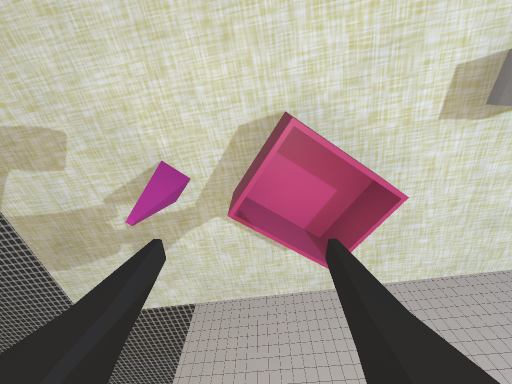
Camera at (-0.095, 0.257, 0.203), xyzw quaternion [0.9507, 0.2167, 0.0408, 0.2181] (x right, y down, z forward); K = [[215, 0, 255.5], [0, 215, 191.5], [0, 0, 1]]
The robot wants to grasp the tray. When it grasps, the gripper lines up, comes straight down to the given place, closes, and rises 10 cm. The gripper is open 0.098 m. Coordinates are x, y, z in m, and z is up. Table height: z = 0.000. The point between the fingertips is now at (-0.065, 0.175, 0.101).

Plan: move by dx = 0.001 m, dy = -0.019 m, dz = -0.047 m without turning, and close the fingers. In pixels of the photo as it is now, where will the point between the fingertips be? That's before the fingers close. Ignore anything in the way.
(239, 227)

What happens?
The fingers miss it, and close on air.

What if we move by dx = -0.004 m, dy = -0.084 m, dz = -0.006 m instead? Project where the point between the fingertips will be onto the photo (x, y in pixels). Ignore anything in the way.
(196, 317)
